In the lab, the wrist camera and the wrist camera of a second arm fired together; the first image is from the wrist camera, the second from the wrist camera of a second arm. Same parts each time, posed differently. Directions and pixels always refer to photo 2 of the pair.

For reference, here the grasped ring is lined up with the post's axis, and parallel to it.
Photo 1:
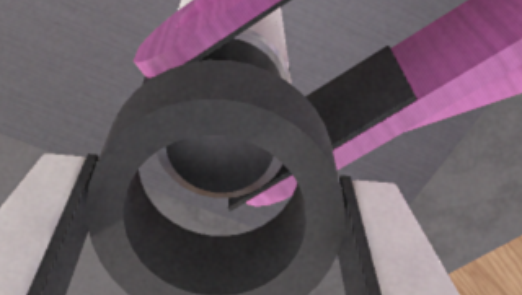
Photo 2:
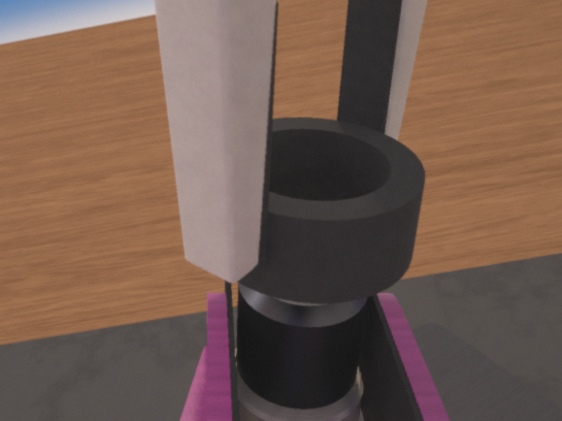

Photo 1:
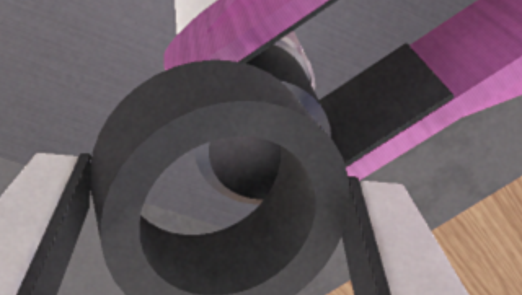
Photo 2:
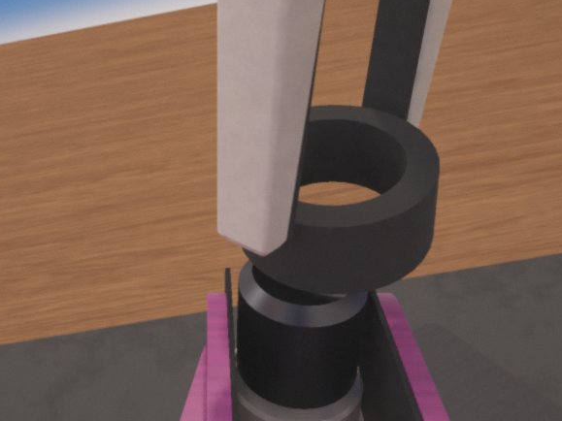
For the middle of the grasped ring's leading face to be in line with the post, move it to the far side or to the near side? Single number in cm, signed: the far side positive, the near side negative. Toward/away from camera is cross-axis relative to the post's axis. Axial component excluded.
-0.75

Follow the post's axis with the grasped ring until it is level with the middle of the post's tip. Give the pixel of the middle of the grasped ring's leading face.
[330, 246]

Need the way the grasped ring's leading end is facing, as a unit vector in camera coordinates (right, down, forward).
[0.12, 0.82, 0.55]

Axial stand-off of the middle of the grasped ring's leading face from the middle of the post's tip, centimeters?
0.42 cm

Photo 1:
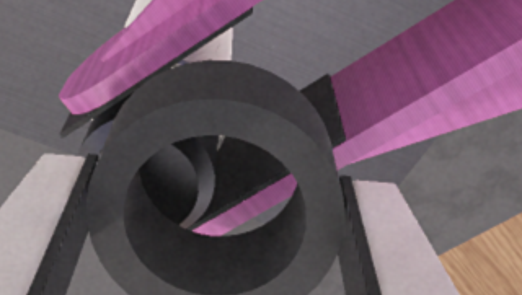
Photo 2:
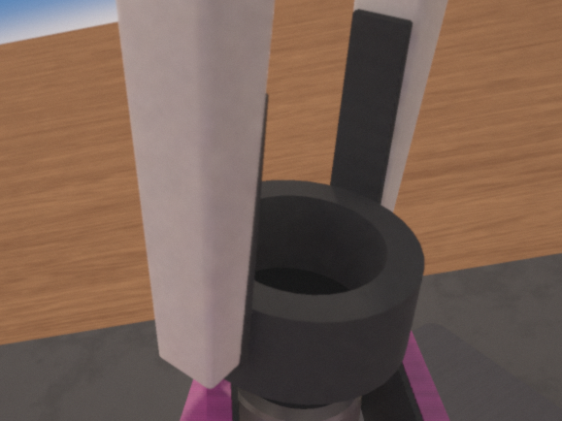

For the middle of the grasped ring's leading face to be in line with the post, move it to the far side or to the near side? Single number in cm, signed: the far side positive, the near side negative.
1.09

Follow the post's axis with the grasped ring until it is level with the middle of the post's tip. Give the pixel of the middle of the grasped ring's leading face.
[292, 320]

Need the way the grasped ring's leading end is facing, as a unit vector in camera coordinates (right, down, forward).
[-0.03, 0.89, 0.45]

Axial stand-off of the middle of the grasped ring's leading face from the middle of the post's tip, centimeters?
0.06 cm

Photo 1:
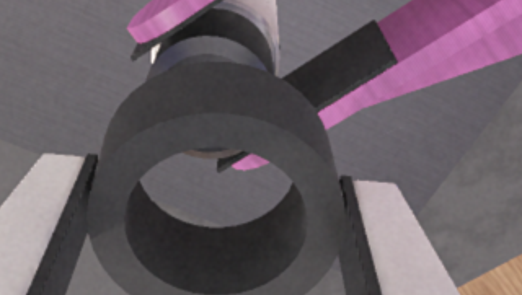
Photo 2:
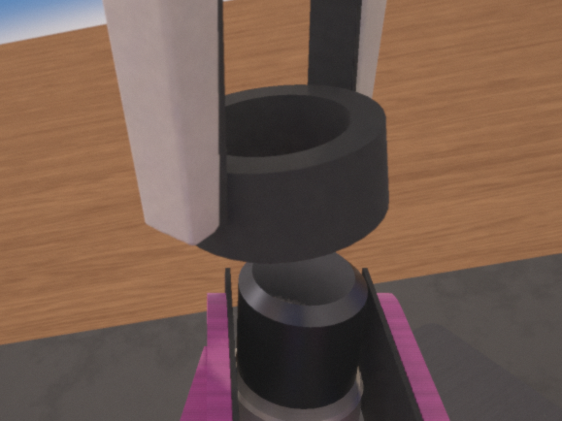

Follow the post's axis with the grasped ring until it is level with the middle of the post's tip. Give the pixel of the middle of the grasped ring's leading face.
[276, 270]

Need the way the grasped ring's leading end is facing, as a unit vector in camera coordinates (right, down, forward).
[0.14, 0.91, 0.39]

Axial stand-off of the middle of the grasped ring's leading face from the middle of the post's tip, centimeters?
1.15 cm

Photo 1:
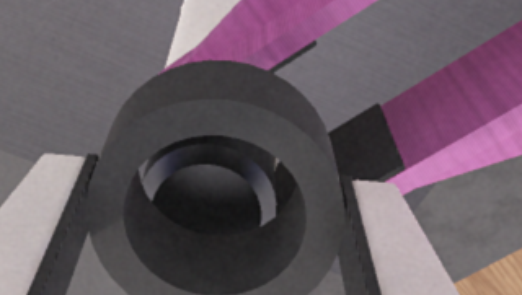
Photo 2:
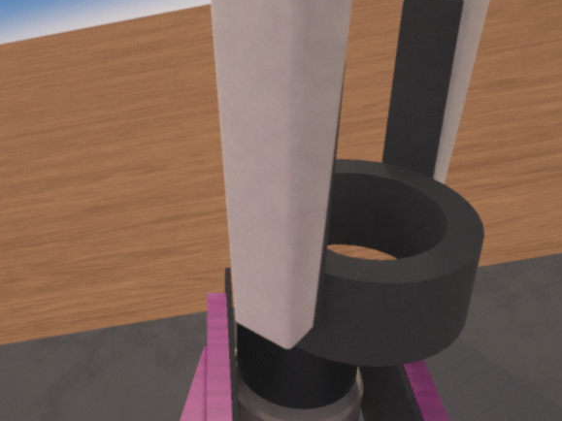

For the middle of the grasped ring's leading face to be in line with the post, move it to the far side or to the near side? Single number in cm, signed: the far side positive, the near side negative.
0.49

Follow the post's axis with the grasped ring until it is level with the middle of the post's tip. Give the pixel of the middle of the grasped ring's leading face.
[351, 300]

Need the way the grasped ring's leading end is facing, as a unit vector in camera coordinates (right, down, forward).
[0.00, 0.90, 0.44]

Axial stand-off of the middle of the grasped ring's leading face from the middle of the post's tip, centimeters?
0.20 cm
